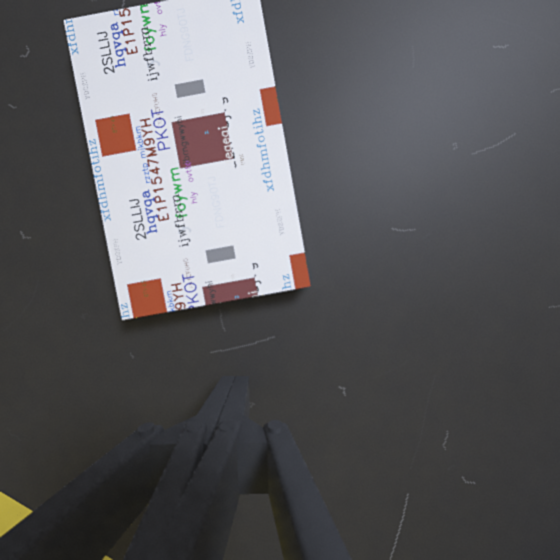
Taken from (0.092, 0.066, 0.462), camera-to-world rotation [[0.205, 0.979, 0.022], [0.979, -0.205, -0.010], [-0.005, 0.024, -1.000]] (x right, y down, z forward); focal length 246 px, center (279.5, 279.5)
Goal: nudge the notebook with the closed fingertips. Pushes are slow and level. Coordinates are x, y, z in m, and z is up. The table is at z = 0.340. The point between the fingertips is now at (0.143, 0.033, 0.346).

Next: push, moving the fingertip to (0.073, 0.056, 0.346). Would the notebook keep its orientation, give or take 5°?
No.

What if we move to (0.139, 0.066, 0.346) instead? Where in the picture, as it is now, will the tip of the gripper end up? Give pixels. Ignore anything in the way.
(301, 371)

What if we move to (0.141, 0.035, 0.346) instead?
(238, 388)
